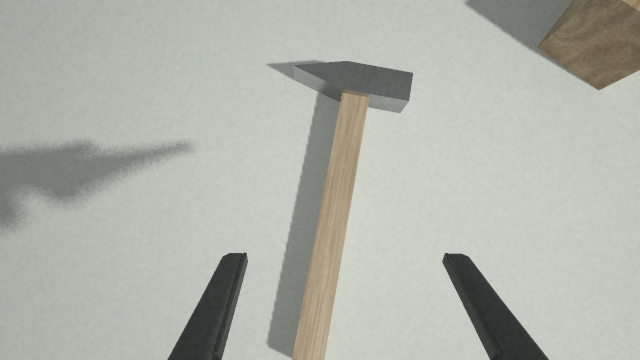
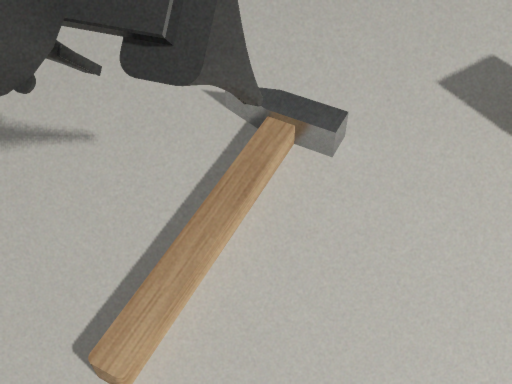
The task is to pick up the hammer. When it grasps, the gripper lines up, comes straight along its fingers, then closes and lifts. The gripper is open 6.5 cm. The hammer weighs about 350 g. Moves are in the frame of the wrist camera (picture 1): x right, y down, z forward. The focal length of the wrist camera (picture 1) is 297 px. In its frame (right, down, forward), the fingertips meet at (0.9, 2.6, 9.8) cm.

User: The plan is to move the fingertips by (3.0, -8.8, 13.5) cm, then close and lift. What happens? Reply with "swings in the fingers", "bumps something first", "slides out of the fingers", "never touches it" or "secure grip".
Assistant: secure grip

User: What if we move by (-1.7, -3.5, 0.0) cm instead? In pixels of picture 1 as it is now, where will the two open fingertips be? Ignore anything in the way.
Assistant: (196, 149) and (392, 150)
